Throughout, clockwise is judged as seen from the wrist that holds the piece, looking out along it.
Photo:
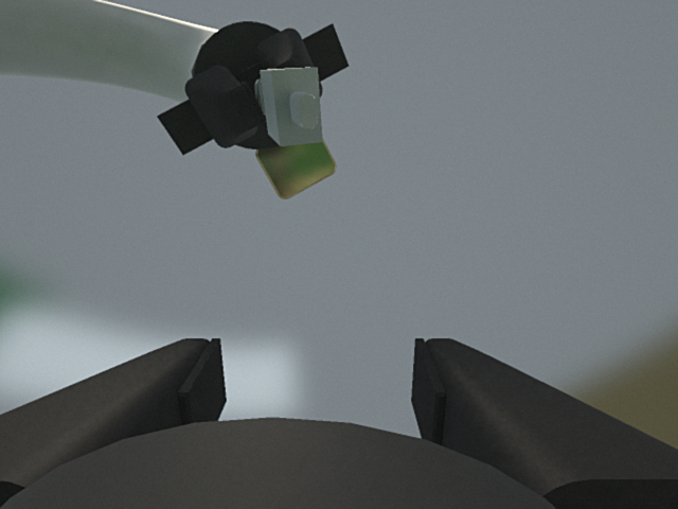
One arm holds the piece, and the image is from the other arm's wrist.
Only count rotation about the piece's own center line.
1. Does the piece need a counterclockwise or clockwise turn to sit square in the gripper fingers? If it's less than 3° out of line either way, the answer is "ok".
Clockwise
